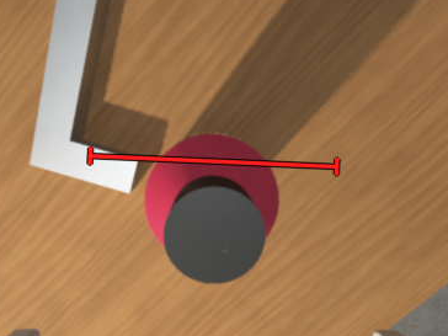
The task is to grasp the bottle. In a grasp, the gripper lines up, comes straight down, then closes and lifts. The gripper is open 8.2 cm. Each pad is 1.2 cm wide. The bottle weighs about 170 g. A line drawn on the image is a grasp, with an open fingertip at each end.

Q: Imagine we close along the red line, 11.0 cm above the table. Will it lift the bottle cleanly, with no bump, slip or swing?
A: No
